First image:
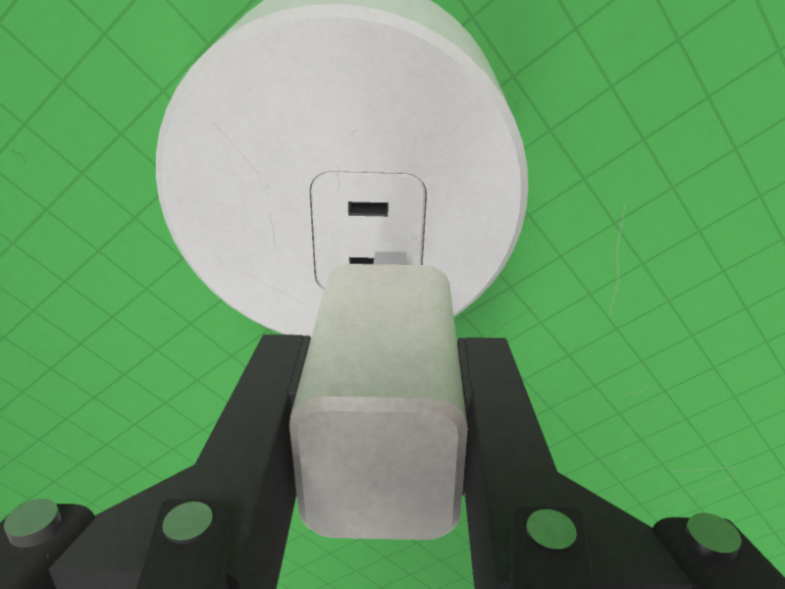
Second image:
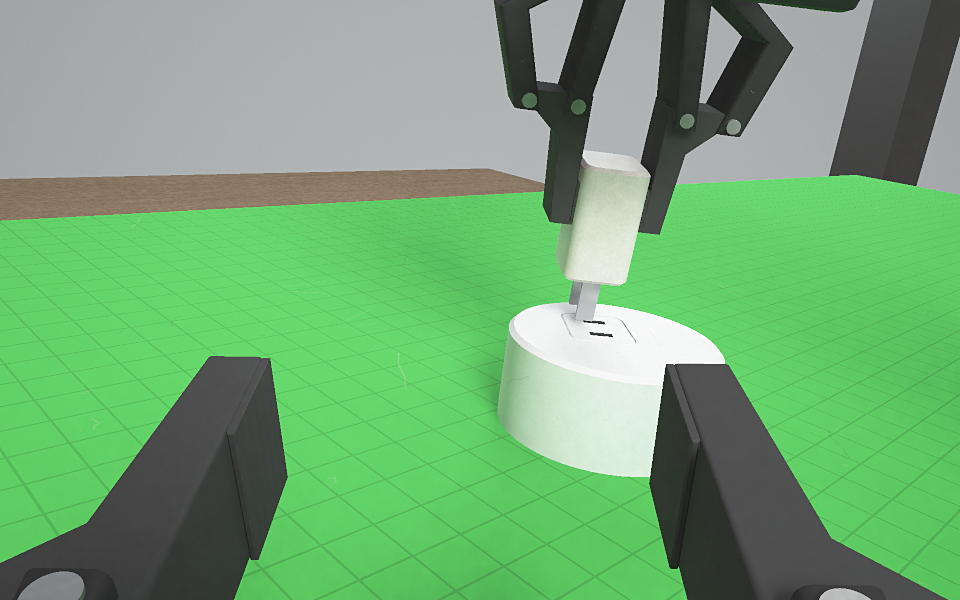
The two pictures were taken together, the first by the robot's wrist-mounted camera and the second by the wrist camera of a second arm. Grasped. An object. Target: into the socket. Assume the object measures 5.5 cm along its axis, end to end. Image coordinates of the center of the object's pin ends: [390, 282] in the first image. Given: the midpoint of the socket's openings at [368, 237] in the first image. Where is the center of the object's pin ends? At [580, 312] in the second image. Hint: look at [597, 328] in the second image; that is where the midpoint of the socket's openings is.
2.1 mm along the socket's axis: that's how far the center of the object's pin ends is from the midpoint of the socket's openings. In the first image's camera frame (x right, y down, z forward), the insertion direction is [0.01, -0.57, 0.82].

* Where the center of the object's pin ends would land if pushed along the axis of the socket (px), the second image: [579, 317]
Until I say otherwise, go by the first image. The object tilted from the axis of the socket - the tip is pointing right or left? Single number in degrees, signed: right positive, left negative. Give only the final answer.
1
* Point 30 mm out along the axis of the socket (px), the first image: [359, 329]
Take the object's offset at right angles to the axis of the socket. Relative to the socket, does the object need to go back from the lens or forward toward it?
Forward toward the lens, 9.2 mm.
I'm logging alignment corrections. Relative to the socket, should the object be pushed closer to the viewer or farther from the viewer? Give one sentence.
It should be pushed closer to the viewer.
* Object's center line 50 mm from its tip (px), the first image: [380, 451]
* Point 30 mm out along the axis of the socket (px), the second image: [612, 244]
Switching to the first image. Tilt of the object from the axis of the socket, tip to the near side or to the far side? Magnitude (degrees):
Far side, 6 degrees
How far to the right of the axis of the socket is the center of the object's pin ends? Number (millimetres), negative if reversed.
5.1
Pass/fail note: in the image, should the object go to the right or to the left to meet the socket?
To the left
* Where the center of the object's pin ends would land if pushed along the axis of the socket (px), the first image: [390, 276]
